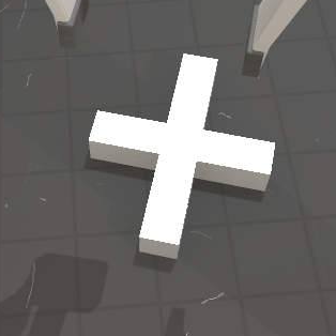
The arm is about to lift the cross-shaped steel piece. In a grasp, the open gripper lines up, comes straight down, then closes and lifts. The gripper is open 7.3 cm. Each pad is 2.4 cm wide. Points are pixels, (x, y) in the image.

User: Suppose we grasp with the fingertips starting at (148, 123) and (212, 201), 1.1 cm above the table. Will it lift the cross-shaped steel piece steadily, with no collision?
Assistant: No.
